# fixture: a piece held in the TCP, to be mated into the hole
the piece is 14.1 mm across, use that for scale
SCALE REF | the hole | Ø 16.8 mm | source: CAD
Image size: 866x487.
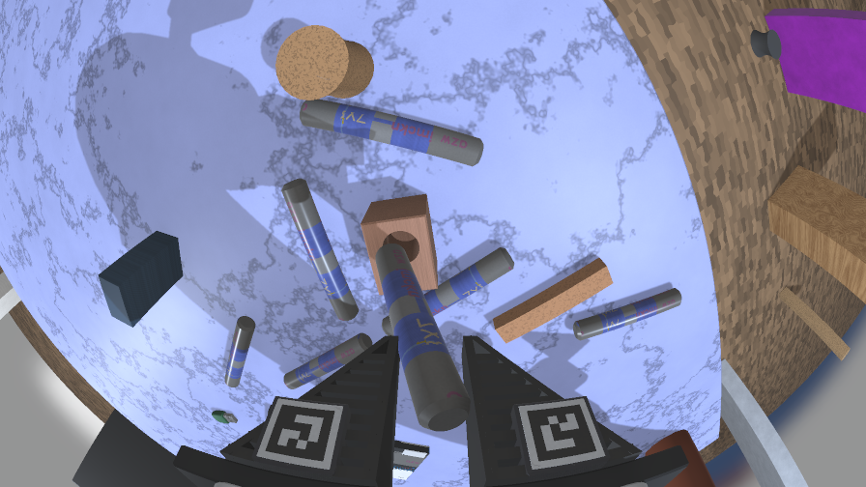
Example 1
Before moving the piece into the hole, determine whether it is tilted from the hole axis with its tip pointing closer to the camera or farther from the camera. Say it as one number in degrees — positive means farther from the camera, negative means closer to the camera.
4
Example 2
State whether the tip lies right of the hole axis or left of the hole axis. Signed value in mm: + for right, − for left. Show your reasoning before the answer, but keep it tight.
Tip at x=390, y=255, hole at x=401, y=247
Gap along the axis ≈ 1.4 mm
Pushed straight in, it lands at x=390, y=253
Its miss has a component of 9.1 px left
Scale that way ≈ 2.2 px/mm
Offset = 9.1 / 2.2 = 4.1 mm
Answer: -4.1
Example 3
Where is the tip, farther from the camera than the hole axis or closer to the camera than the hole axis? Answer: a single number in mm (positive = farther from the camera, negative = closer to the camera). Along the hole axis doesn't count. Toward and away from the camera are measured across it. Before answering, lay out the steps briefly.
Tip at x=390, y=255, hole at x=401, y=247
Gap along the axis ≈ 1.4 mm
Pushed straight in, it lands at x=390, y=253
Its miss has a component of 8.1 px farther from the camera
Scale that way ≈ 1.94 px/mm
Offset = 8.1 / 1.94 = 4.2 mm
Answer: 4.2
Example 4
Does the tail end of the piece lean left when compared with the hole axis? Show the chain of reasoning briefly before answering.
Tip at x=390, y=255
50 mm back along its center line: x=413, y=325
If it were straight, that would be at x=373, y=329
The difference has a component of 38.7 px right
At about 3.08 px/mm, that's 38.7 / 3.08 = 12.6 mm
Its tail end leans asin(12.6 / 50) = 15° that way, so its tip points left
Answer: No
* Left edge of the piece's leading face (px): x=379, y=254
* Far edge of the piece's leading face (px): x=388, y=265
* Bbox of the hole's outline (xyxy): [382, 230, 419, 263]
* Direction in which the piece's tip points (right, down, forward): [-0.26, -0.43, 0.87]
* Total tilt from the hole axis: 15 deg
